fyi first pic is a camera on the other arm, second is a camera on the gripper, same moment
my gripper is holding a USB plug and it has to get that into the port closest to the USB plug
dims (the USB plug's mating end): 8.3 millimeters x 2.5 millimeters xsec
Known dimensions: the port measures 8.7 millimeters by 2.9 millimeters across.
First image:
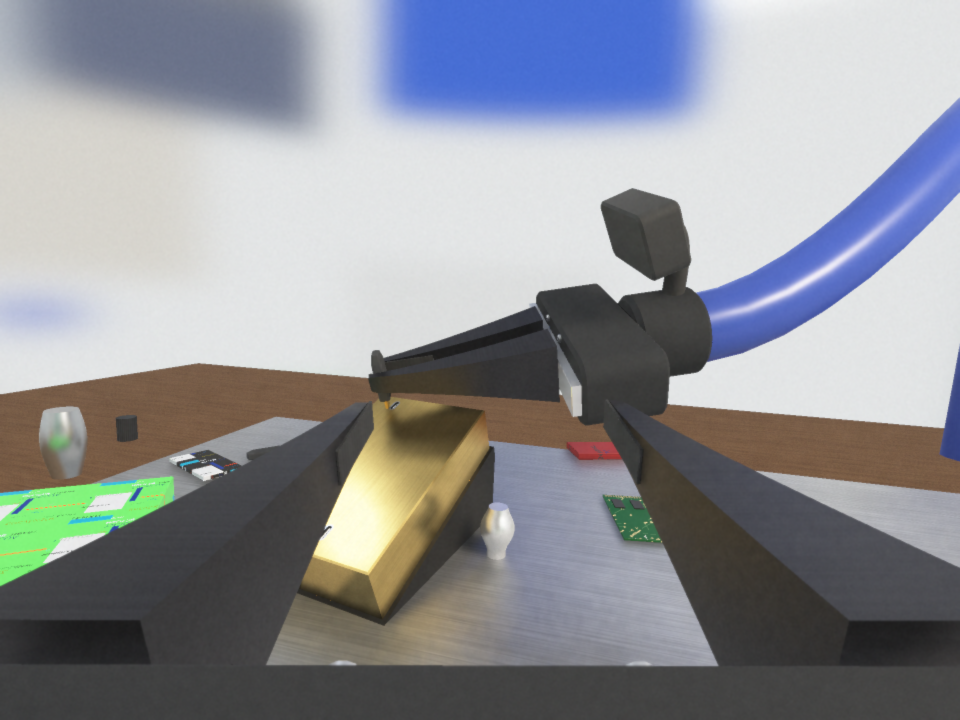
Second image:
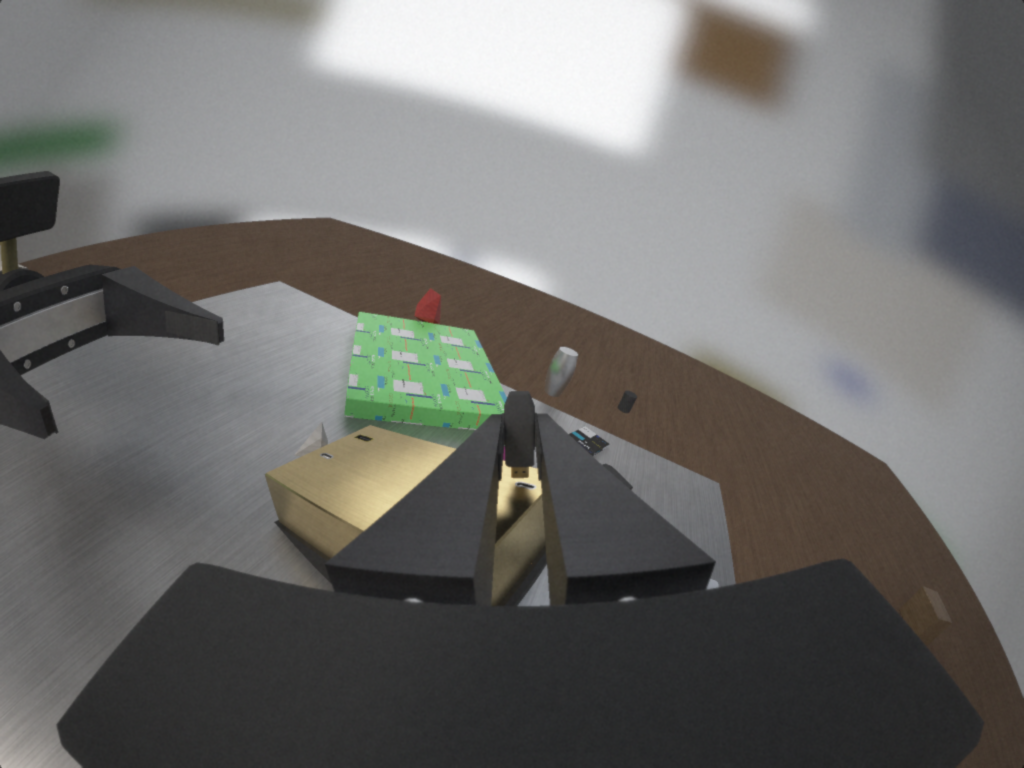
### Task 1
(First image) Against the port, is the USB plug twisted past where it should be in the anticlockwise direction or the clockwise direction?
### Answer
anticlockwise

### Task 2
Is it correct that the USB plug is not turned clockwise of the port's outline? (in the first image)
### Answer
Yes

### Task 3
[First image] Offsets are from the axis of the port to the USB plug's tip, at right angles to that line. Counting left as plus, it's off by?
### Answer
4.5 mm

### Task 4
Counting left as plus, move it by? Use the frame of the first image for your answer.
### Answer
-4.5 mm

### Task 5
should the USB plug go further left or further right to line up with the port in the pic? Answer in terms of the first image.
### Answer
further right

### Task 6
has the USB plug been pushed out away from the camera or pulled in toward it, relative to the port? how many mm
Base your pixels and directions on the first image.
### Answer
pulled in toward the camera, 1.6 mm

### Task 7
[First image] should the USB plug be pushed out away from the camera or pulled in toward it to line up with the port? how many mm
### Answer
pushed out away from the camera, 1.6 mm

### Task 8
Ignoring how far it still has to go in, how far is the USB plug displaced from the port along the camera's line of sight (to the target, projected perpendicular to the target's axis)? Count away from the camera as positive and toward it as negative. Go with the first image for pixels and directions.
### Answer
-1.6 mm
